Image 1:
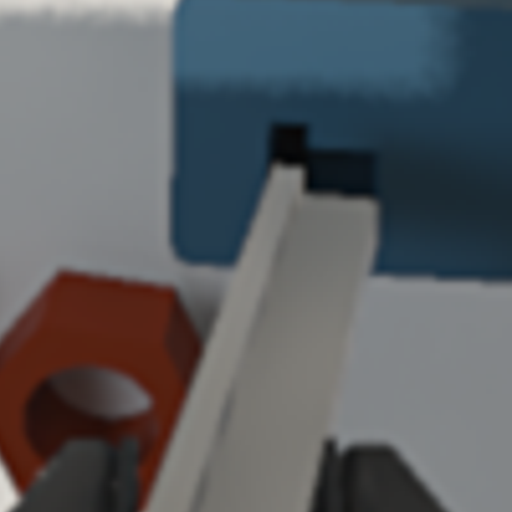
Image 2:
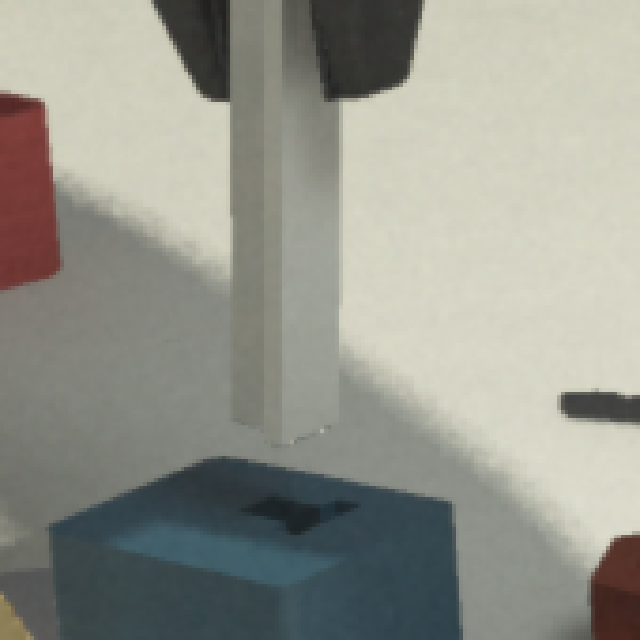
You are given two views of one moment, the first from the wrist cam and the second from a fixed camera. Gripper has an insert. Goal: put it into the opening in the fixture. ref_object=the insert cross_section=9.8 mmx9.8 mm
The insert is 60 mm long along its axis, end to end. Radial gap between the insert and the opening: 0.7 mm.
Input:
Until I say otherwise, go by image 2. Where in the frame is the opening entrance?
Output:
[292, 511]
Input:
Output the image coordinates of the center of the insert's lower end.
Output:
[277, 428]
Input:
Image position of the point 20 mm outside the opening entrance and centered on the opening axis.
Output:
[277, 341]
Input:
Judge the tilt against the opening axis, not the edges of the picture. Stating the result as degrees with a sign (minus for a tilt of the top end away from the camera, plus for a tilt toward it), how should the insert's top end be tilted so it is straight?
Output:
-4°
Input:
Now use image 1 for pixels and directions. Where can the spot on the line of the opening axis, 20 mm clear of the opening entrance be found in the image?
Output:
[317, 275]
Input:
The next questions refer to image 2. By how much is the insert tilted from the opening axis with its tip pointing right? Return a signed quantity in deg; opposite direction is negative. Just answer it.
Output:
-5
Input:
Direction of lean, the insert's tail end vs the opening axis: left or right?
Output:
right
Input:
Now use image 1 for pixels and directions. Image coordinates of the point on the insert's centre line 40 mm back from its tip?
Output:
[251, 473]
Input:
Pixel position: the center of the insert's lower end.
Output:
[325, 215]
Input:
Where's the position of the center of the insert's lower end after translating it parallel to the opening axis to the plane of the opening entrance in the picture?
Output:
[328, 169]
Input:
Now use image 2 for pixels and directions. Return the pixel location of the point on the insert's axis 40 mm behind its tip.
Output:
[277, 84]
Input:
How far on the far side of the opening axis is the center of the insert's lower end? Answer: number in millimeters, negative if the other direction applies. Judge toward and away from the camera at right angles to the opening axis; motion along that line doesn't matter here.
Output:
0
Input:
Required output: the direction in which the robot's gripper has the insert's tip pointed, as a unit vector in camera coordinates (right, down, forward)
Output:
[0.00, 0.96, 0.27]
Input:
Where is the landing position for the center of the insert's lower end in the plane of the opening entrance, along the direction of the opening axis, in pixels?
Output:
[284, 512]
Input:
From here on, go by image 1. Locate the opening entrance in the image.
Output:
[323, 175]
